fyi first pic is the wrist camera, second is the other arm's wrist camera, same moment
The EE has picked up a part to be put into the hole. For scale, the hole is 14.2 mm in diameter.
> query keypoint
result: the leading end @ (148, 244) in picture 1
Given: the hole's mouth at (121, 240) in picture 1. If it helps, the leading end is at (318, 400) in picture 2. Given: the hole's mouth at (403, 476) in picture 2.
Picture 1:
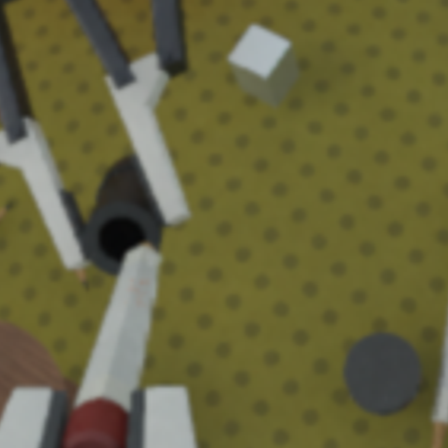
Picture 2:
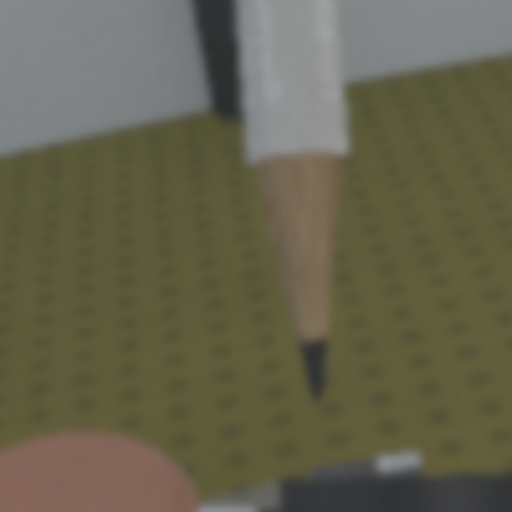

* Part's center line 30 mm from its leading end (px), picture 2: (293, 94)
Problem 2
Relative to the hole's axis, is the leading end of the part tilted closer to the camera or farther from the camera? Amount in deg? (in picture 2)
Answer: Farther, 4°
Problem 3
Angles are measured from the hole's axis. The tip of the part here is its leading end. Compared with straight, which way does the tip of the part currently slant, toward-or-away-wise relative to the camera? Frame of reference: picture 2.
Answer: Away from the camera
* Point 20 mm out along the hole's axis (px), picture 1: (114, 262)
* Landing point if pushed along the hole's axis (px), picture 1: (150, 236)
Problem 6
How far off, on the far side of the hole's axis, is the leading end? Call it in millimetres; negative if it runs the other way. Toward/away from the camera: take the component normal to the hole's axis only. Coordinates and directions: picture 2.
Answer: +3.4
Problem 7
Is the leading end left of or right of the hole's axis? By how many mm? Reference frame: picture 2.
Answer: Left, 8.0 mm
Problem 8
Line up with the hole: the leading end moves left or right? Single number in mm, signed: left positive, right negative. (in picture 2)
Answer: -8.0
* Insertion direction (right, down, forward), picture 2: [0.02, 1.00, 0.00]
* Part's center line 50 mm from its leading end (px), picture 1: (136, 289)
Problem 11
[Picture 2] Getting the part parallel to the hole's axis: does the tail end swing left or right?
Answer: Right
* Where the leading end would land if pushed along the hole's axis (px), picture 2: (319, 478)
